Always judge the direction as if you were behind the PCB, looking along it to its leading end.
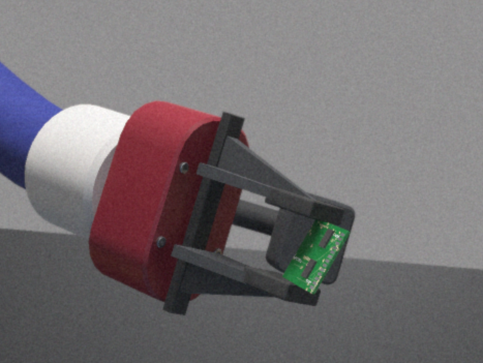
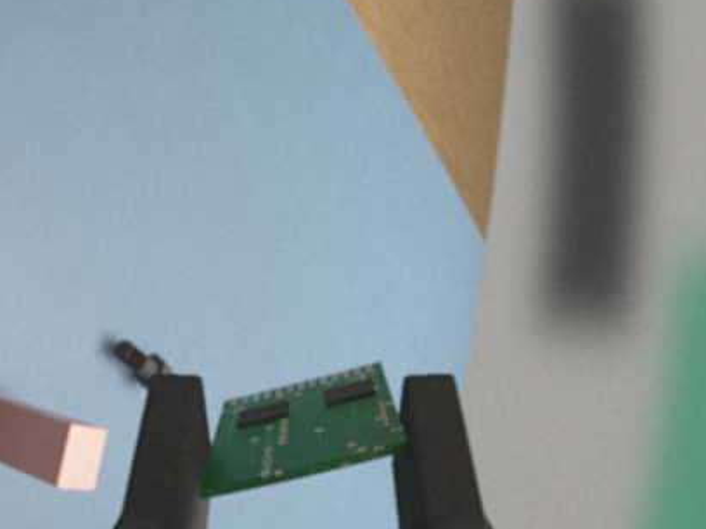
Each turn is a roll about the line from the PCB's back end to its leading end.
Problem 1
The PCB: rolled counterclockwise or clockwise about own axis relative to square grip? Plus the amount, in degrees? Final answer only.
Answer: 15° counterclockwise
